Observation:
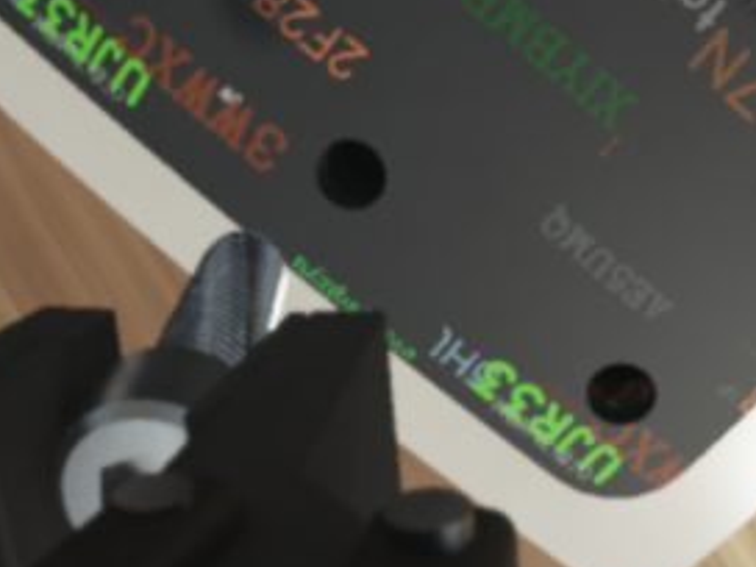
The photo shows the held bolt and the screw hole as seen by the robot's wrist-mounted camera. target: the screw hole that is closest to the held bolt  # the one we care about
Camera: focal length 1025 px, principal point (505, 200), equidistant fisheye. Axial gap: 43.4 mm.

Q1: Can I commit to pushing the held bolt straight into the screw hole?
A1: No. Swing the held bolt's back end 13° left, pivoting on its tip. Move the held bolt 3.2 mm right and 1.3 mm up in the image. Then push it straight in.
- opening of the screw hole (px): (350, 175)
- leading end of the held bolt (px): (244, 270)
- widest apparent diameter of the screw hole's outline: 74 px
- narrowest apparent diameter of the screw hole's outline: 68 px
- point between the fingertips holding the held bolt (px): (215, 418)
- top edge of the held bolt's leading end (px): (241, 229)
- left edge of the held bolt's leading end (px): (203, 271)
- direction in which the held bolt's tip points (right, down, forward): [-0.10, -0.28, 0.95]
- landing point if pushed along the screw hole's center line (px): (333, 181)
